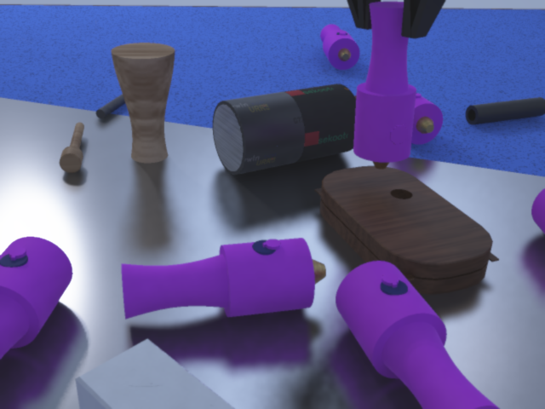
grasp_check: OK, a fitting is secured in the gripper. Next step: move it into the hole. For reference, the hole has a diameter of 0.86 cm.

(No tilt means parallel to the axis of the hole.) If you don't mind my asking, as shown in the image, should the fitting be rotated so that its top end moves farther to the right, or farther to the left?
Its top end should move 2.7° farther to the right.

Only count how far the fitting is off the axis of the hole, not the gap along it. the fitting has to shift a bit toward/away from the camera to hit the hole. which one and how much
toward, 7 mm

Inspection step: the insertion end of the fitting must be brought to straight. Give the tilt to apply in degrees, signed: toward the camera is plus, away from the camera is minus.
-2.0°

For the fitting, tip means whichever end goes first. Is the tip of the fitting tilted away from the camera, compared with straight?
No

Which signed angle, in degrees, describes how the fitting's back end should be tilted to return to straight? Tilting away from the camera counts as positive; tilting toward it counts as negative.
-2.0°

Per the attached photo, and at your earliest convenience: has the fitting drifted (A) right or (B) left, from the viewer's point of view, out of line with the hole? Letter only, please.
B

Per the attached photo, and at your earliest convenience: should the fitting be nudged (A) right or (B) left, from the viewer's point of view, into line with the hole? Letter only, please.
A

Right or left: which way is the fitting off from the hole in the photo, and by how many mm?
Left, 9 mm
